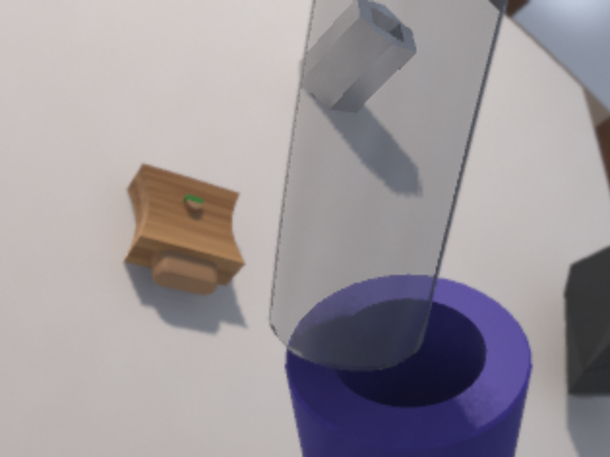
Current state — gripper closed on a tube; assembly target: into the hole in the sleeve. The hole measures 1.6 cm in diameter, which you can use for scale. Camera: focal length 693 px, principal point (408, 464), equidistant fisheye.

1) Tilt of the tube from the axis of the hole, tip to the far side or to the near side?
Near side
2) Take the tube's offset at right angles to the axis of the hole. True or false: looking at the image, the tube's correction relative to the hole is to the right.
True
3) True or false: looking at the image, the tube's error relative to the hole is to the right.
False
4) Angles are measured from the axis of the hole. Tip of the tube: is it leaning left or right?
Left.
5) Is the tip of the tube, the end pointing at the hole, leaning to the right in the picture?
No
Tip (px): (344, 332)
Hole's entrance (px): (408, 348)
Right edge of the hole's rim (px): (485, 345)
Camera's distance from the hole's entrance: 7.1 cm
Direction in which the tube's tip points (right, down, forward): [-0.20, 0.75, 0.63]
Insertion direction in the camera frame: [0.00, 0.59, 0.81]
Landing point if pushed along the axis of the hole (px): (346, 354)
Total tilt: 18 deg
